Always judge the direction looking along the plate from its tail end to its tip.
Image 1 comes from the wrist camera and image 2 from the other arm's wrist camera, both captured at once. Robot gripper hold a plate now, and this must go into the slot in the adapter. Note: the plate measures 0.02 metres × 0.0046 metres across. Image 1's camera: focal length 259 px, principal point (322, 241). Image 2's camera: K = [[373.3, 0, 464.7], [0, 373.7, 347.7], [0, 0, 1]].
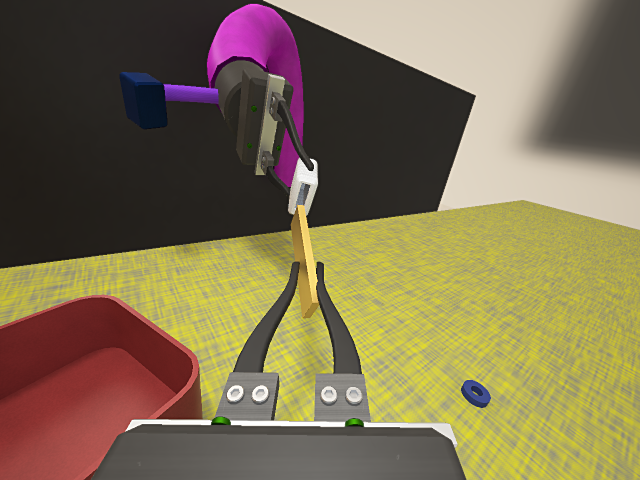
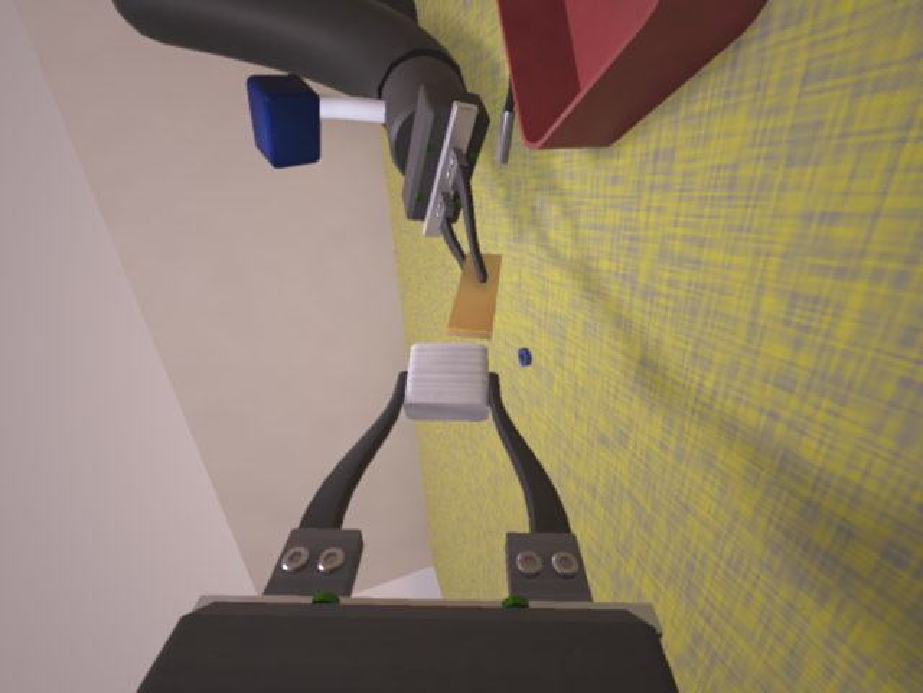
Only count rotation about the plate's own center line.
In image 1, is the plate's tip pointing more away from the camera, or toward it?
Away
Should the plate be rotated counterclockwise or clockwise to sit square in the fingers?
Counterclockwise
